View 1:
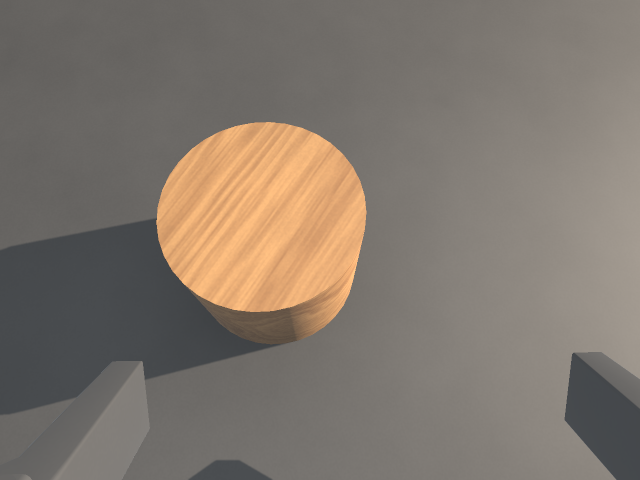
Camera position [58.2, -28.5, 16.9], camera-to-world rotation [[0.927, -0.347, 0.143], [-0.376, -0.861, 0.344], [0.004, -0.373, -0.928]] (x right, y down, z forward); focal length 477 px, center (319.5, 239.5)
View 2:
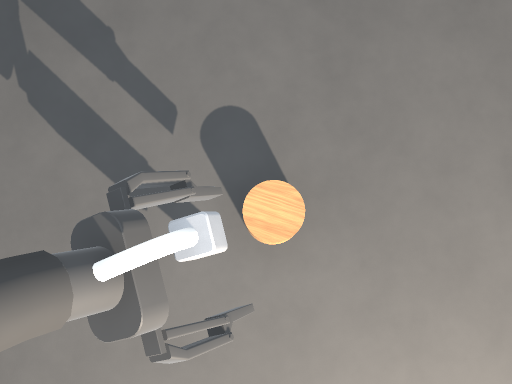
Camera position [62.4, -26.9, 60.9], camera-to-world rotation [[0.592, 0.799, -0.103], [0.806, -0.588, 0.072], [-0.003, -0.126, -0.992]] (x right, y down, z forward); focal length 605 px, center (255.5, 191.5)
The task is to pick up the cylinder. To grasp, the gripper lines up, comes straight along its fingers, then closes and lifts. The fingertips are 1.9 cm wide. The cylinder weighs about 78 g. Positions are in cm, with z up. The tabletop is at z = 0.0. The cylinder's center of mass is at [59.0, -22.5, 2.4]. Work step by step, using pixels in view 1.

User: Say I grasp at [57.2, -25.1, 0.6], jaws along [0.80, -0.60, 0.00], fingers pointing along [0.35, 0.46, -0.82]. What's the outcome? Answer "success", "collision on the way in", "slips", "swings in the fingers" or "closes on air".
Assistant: Open fingertips: [111, 306] and [402, 386]
Their height above the table: 0.6 cm
Way in: clear.
The fingers overlap it by 1.0 cm from their tips.
They meet a corner or a slope.
That's too steep for friction to hold.
Answer: slips
